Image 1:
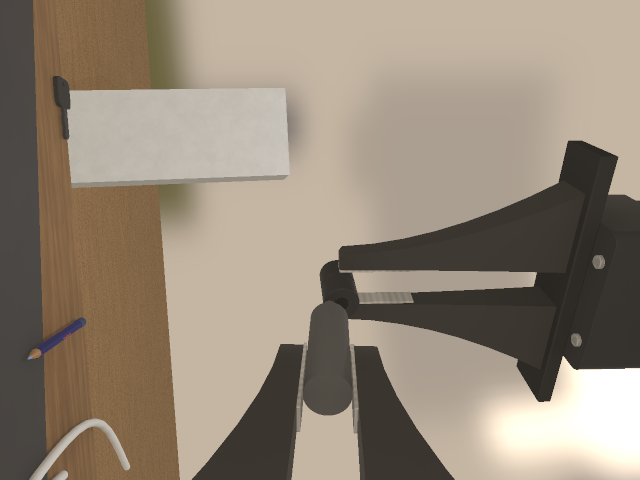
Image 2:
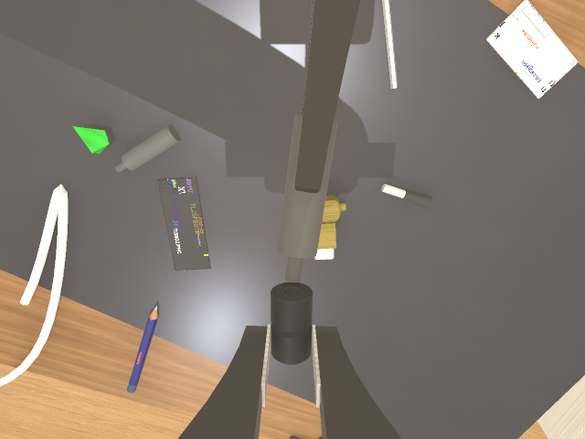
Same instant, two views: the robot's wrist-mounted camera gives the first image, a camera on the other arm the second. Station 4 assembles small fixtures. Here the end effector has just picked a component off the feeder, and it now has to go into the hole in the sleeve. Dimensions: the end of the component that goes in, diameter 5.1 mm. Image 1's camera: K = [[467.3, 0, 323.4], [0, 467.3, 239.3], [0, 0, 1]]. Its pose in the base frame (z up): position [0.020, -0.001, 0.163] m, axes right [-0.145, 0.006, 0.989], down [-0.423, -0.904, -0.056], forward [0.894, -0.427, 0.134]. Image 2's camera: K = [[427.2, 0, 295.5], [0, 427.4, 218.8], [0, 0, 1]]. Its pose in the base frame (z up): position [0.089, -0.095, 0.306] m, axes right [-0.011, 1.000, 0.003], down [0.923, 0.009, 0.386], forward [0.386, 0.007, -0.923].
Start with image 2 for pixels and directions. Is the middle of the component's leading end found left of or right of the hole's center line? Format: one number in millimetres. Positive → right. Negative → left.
0.2
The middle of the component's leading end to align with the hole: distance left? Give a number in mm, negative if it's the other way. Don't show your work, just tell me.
0.2
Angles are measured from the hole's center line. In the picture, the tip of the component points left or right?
left
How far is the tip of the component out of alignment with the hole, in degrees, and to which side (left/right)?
8 degrees, left
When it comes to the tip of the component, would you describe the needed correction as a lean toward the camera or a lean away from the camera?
Away
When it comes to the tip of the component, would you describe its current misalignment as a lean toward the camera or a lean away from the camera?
Toward
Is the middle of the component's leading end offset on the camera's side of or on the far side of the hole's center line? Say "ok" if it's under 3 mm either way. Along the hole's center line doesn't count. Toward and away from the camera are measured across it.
far side
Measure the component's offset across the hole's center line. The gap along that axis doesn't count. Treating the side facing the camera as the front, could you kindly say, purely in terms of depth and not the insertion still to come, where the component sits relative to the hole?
Behind it
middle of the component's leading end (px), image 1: (329, 306)
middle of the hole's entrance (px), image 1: (341, 304)
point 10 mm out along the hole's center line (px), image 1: (344, 320)
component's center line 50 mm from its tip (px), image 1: (327, 391)
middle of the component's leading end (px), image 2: (292, 279)
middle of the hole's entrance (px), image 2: (291, 291)
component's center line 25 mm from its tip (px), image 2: (303, 204)
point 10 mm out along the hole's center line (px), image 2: (291, 261)
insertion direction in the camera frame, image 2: [-0.01, 0.95, 0.32]
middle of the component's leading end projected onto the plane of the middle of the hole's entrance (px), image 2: (292, 284)
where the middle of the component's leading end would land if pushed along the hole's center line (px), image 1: (329, 304)
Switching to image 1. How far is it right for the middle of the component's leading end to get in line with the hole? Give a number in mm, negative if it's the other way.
4.5
